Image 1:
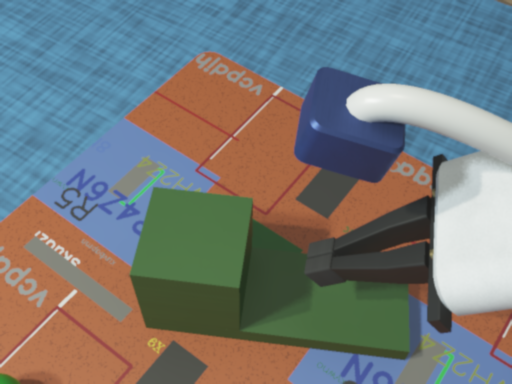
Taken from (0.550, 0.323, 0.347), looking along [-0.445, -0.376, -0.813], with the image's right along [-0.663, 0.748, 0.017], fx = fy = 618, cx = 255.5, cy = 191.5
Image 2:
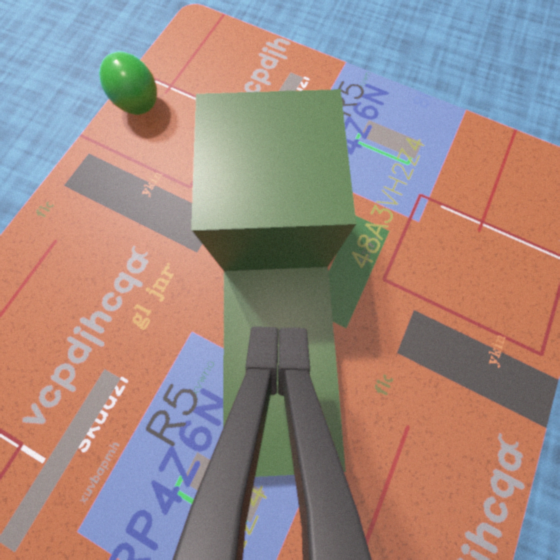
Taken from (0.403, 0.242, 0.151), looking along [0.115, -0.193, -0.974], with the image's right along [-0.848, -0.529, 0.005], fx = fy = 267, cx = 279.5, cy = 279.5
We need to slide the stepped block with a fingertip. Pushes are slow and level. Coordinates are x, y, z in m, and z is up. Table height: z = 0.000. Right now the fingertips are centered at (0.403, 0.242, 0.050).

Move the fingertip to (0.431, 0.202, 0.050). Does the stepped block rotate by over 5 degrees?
No.
